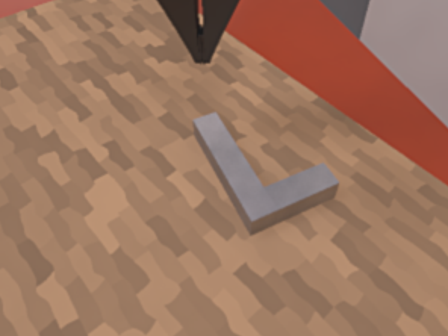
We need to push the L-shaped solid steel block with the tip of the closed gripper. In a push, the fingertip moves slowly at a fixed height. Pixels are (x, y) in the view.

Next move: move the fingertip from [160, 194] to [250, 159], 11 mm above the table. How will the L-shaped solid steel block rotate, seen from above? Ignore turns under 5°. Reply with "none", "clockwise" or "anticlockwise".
clockwise

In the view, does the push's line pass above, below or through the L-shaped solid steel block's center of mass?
Above it

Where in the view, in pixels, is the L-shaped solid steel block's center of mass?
[253, 176]

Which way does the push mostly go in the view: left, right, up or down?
right
